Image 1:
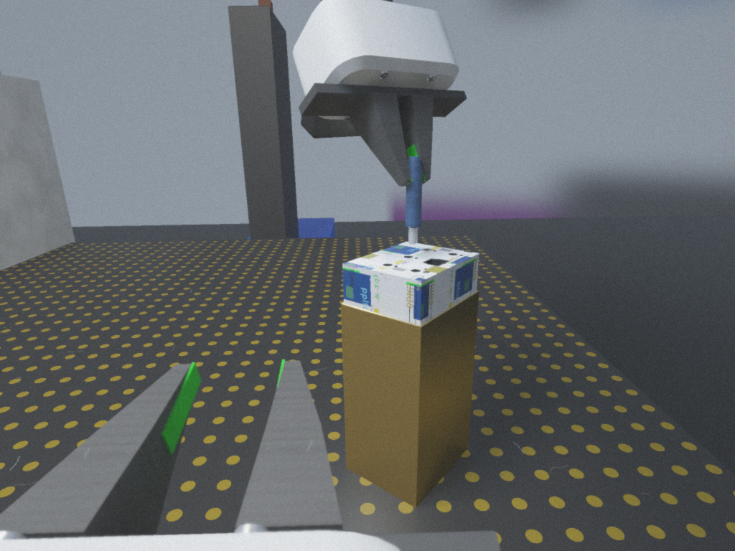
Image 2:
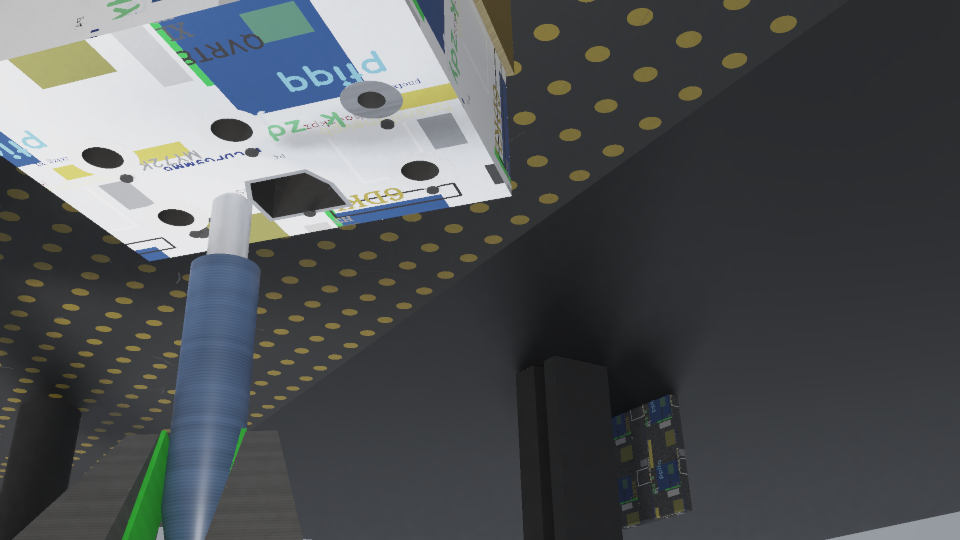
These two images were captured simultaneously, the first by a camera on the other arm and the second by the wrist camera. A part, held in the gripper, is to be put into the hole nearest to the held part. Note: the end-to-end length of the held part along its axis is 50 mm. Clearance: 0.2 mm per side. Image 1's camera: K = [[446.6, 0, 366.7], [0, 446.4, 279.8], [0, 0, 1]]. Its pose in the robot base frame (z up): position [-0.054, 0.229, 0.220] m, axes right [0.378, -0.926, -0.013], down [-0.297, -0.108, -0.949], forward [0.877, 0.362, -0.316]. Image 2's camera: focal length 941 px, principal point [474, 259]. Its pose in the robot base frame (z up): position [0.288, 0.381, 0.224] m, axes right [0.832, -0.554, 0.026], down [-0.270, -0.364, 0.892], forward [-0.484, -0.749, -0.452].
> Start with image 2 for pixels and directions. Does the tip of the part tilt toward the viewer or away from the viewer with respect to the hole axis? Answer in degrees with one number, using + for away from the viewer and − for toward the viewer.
0
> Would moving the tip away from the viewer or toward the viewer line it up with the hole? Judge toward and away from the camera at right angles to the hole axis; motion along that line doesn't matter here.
Toward
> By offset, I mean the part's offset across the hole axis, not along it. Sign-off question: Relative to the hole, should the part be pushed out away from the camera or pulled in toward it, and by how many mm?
In toward the camera, 3.9 mm
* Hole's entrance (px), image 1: [408, 256]
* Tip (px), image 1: [412, 243]
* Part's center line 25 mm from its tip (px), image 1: [413, 202]
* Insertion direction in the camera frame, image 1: [0.01, 0.95, 0.32]
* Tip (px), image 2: [233, 199]
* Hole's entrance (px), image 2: [231, 130]
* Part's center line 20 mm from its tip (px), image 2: [219, 330]
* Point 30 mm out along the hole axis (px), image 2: [210, 324]
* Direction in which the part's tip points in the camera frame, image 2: [-0.03, -0.89, 0.45]
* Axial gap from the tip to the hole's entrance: 9.0 mm
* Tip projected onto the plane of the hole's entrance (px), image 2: [238, 146]
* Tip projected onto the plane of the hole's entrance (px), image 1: [412, 258]
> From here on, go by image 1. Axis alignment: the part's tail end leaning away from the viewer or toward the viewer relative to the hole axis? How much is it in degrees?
0°
